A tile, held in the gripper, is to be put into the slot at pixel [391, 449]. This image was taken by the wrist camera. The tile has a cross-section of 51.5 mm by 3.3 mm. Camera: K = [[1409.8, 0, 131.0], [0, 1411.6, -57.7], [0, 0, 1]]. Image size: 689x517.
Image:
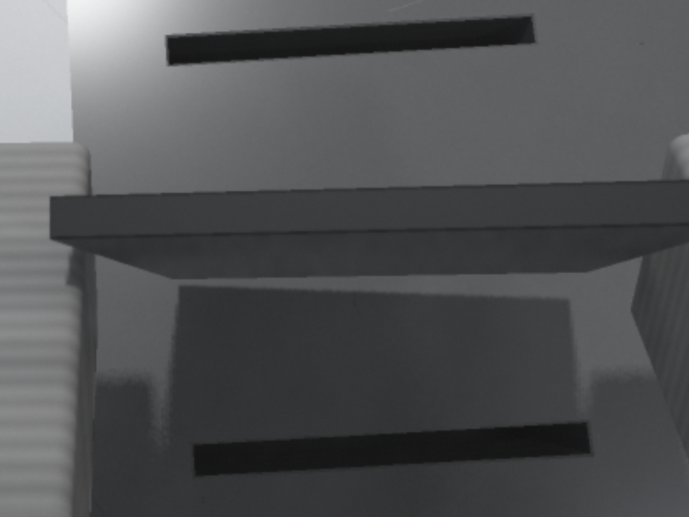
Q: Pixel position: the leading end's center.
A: (374, 262)
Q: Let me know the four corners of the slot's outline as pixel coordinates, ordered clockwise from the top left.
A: (193, 445), (587, 422), (591, 454), (195, 476)
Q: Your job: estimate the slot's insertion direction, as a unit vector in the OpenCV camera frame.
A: [0.02, 0.27, 0.96]
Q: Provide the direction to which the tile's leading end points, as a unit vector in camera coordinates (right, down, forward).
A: [0.15, 0.27, 0.95]
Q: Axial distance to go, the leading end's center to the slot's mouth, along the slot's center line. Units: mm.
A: Hard to tell when looking along the axis: about 11 to 32 mm. A look from the side would settle it.
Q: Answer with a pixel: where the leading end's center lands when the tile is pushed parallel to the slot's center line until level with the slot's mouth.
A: (359, 268)
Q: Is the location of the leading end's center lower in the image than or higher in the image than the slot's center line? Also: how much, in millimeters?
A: 23 mm higher
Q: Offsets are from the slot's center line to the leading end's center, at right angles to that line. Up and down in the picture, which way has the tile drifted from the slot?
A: Up
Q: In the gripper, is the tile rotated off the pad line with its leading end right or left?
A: right
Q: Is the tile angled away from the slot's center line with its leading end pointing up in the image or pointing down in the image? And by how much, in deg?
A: 0 degrees
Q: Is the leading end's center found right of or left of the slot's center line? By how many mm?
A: 3 mm left
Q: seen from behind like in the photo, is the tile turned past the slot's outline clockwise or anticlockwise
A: clockwise
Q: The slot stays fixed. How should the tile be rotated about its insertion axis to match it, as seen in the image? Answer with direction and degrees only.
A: counterclockwise 3 degrees
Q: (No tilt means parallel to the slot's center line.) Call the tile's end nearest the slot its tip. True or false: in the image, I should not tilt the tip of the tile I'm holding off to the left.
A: False
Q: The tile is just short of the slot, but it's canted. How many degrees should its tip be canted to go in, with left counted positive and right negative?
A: +8°
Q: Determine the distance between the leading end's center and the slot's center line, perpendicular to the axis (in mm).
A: 24
